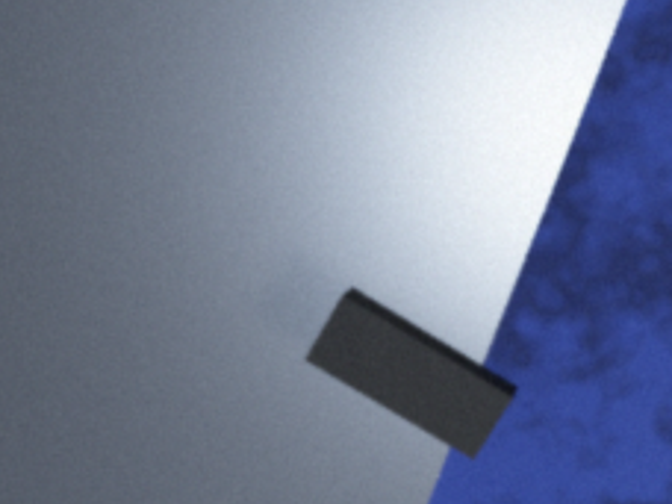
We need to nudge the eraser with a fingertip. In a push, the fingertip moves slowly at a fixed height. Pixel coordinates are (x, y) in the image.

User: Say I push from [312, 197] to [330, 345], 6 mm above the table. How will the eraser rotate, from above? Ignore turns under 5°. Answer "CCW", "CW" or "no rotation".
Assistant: CCW
